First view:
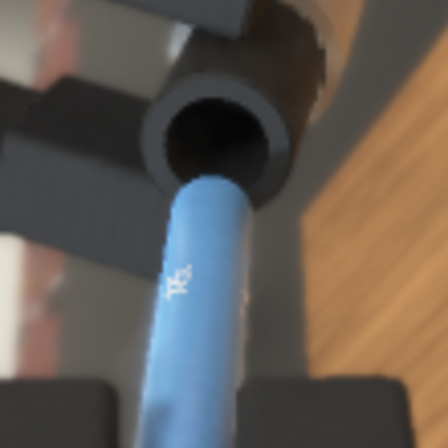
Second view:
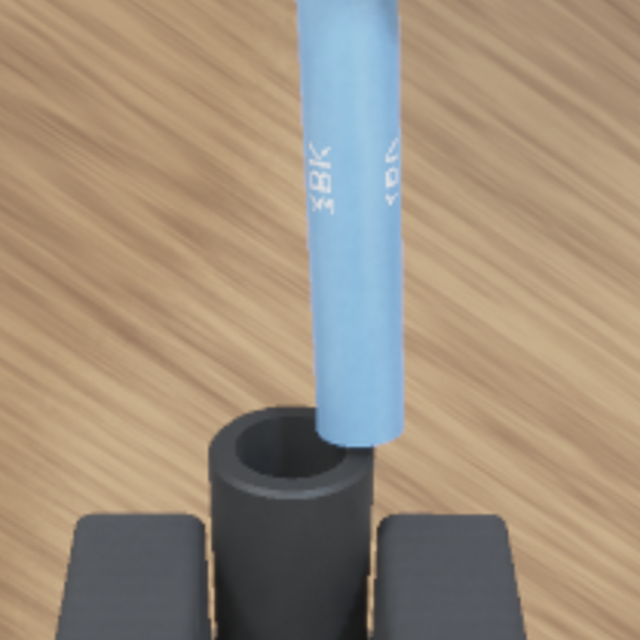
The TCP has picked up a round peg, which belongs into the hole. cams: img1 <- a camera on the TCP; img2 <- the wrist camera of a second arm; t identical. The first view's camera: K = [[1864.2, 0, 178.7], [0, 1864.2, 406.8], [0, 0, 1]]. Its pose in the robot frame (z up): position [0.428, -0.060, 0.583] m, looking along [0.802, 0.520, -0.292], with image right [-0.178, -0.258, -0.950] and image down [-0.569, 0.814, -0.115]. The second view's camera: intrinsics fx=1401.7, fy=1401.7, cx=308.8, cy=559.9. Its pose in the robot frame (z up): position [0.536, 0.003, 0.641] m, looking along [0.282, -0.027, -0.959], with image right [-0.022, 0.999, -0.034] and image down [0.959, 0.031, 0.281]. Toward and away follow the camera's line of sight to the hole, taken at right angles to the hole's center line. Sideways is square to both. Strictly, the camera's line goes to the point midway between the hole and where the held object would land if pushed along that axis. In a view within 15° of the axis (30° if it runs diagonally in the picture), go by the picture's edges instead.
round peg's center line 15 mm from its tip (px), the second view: (354, 229)

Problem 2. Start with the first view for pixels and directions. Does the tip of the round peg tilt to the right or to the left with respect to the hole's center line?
left

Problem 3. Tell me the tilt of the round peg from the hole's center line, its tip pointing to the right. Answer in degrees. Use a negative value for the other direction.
-6
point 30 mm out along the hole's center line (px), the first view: (142, 319)

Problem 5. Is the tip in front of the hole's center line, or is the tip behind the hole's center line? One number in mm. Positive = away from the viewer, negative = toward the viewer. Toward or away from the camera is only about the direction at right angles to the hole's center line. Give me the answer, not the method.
5

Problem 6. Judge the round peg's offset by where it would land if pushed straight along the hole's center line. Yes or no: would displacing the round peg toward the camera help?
Yes
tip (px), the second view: (360, 427)
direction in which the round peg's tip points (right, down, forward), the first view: [0.06, -0.47, 0.88]

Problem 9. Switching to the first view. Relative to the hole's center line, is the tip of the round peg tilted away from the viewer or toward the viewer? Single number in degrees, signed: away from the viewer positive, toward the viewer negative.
4
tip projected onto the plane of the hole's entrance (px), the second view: (360, 439)
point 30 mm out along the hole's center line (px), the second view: (291, 31)
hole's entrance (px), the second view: (291, 446)
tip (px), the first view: (211, 214)
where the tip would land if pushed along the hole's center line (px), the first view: (214, 209)
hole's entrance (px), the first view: (216, 148)
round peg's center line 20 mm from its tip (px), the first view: (200, 322)

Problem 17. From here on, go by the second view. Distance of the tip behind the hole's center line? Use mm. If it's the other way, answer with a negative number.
1

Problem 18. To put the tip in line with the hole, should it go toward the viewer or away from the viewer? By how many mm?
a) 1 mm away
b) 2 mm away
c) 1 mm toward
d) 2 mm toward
c
